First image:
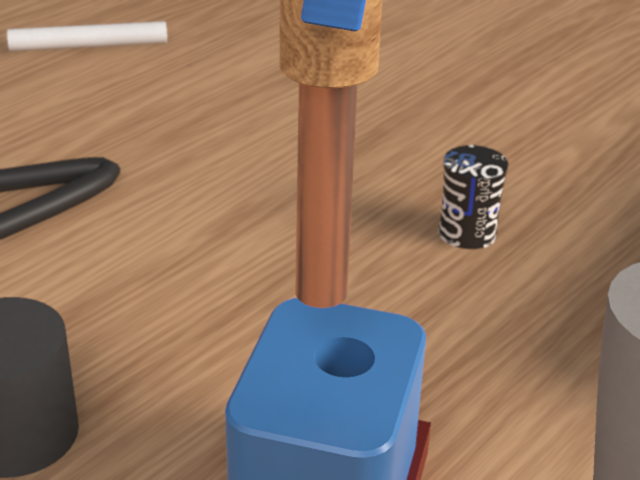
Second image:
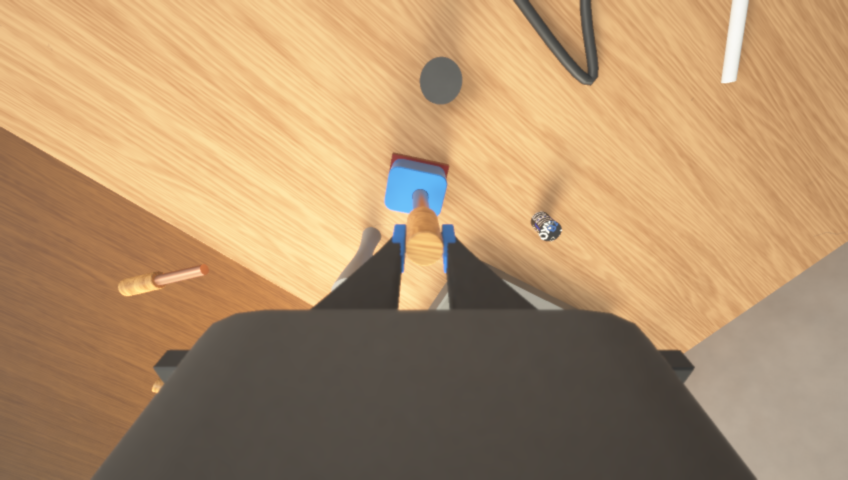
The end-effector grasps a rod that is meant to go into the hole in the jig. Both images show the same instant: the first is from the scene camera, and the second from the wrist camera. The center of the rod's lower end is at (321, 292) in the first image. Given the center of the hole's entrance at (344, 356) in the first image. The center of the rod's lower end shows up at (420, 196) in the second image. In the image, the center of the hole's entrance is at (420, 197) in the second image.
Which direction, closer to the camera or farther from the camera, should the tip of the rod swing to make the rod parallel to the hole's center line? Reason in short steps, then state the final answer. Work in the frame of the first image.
If it were straight, the rod would be seen about 52° from end-on
It's seen about 54° from end-on
Its rear end leans 54 - 52 = 2° farther from the camera, so its tip points closer to the camera
=> Farther
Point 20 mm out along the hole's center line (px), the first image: (348, 268)
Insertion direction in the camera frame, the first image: [-0.02, 0.82, 0.57]
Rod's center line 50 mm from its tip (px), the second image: (422, 227)
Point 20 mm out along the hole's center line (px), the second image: (420, 206)
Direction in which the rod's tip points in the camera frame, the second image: [-0.04, -0.41, 0.91]
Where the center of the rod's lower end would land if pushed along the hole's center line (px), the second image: (420, 190)
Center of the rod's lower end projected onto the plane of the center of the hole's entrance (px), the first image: (319, 355)
